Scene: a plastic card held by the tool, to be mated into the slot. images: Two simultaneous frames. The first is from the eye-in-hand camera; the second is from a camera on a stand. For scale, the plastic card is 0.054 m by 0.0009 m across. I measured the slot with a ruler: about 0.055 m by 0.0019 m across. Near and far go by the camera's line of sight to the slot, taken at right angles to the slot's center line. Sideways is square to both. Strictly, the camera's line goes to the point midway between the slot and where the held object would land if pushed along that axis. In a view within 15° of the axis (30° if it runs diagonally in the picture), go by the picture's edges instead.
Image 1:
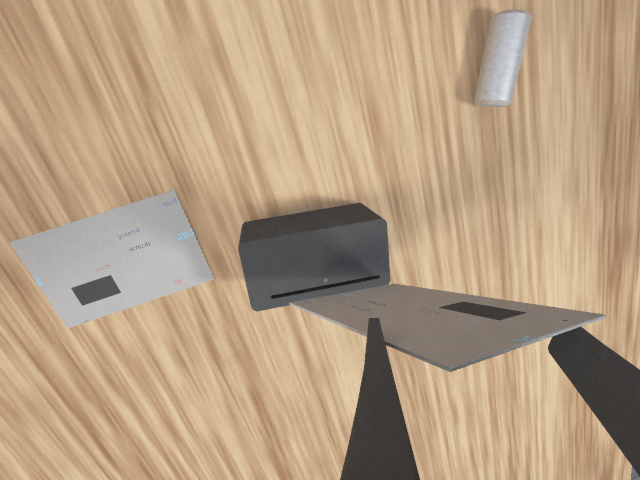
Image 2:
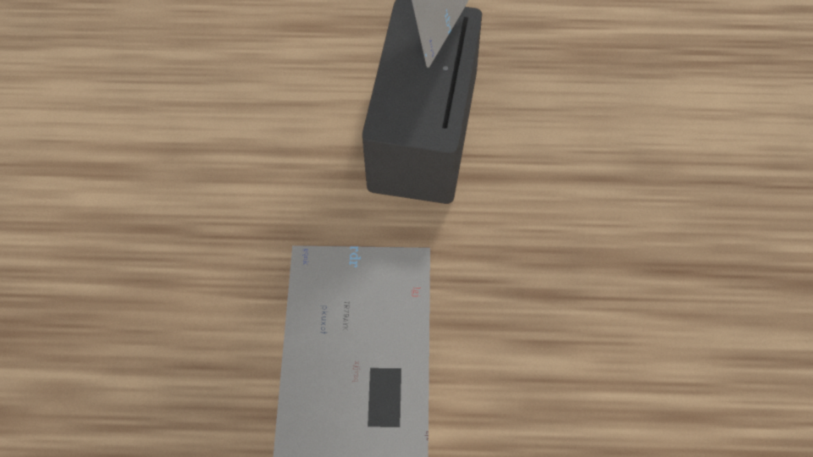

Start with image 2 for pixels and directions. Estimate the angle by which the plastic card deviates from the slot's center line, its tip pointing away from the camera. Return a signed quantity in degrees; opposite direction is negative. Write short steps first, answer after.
Tip at (451,28)
10 mm back along its center line: (446,4)
If it were straight, that would be at (451,10)
The difference has a component of 7.2 px away from the camera
At about 2.08 px/mm, that's 7.2 / 2.08 = 3.5 mm
Its rear end leans asin(3.5 / 10) = 20° that way, so its tip points towards the camera
Answer: -20
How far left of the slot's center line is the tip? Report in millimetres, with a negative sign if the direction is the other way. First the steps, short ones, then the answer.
Tip at (451,28), slot at (455,70)
Gap along the axis ≈ 16.2 mm
Pushed straight in, it lands at (449,56)
Its miss has a component of 6.8 px left
Scale that way ≈ 2.58 px/mm
Offset = 6.8 / 2.58 = 2.6 mm
Answer: 2.6
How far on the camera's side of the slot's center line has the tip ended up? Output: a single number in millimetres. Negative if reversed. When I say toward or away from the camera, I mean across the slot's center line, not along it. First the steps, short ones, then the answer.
Image 2: tip at (451,28), slot at (455,70)
Image 1: tip at (345,293), slot at (326,286)
Let g be the gap along the axis, d the offset away from image 2's camera, and s the offset to the right in image 2
s ≈ -2.6 mm
In image 2 it looks 15.2 mm out along the axis: 0.62 g + 0.78 d = 15.2
In image 1 it looks 6.8 mm across the axis (right is positive): 0.99 d - 0.13 s = 6.8
Solving: g = 16.3 mm, d = 6.5 mm
Answer: -6.5
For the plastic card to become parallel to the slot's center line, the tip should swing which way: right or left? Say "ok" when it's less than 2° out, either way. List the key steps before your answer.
Tip at (451,28)
10 mm back along its center line: (446,4)
If it were straight, that would be at (451,10)
The difference has a component of 6.1 px left
At about 2.73 px/mm, that's 6.1 / 2.73 = 2.2 mm
Its rear end leans asin(2.2 / 10) = 13° that way, so its tip points right
Answer: Left
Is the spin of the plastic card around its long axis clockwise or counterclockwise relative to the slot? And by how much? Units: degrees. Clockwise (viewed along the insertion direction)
7° clockwise
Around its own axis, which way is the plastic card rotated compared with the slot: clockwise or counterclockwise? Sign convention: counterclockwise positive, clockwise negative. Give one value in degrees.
-7
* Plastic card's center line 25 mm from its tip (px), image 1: (378,300)
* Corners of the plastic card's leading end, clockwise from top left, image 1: (292,301), (391,283), (392,285), (292,304)
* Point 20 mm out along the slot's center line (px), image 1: (334,306)
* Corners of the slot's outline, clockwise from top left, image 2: (463,17), (468,17), (447,127), (442,126)
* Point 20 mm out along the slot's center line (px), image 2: (457,36)
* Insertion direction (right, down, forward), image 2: [0.01, 0.48, 0.88]
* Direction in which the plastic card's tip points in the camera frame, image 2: [0.21, 0.75, 0.62]
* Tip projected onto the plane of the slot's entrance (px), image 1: (337,278)
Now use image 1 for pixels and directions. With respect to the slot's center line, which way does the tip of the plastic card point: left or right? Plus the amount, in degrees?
22° left
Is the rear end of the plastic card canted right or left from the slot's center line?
Right
